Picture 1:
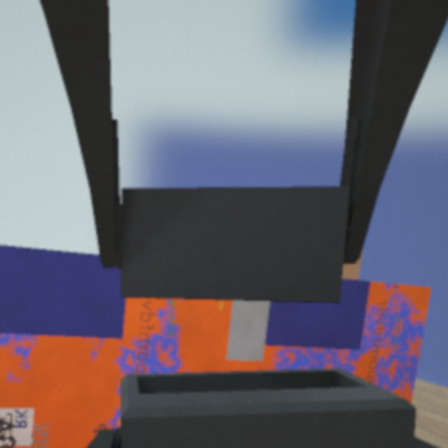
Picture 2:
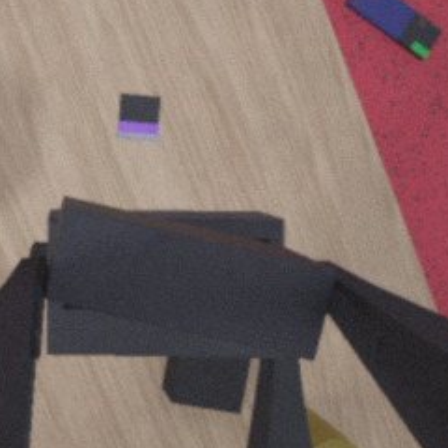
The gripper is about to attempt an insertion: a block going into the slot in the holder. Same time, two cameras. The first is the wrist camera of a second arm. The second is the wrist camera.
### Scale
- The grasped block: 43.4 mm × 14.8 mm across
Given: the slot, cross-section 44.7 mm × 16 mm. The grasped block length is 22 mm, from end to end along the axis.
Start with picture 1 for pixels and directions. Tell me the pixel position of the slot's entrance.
(245, 381)
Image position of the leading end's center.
(227, 297)
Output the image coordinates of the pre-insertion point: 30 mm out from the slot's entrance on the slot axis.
(247, 233)
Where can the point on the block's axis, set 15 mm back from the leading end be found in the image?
(230, 225)
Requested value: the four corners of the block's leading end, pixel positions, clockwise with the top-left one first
(120, 297), (134, 293), (327, 298), (340, 303)
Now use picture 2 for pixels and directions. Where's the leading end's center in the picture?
(165, 258)
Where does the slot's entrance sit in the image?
(165, 274)
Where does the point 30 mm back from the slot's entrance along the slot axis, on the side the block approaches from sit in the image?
(192, 309)
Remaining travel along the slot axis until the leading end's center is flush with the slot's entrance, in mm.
16.9 mm
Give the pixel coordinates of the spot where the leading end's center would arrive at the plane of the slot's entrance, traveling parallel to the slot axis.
(154, 245)
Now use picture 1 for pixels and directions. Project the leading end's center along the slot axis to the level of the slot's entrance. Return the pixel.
(227, 375)
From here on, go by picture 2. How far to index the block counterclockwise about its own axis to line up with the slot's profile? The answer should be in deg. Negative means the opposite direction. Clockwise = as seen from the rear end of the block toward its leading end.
13
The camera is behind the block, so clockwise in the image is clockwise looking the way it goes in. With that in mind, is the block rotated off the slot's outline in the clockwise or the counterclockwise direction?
It's rotated off in the clockwise direction.
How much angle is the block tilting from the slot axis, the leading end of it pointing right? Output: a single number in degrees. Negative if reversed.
-2
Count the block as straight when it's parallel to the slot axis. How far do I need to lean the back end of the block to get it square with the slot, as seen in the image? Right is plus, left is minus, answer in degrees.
-2°
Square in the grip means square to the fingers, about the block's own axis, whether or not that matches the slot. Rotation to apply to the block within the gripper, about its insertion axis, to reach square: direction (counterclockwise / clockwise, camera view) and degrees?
counterclockwise, 13°
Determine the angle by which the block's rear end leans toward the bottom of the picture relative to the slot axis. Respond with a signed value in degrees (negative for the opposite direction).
1
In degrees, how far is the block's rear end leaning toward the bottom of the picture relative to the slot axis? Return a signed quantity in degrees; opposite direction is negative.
1
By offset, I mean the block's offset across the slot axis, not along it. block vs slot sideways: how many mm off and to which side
2.5 mm, left
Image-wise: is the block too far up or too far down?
Too far up
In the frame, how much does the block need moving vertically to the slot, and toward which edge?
6.3 mm, toward the bottom edge
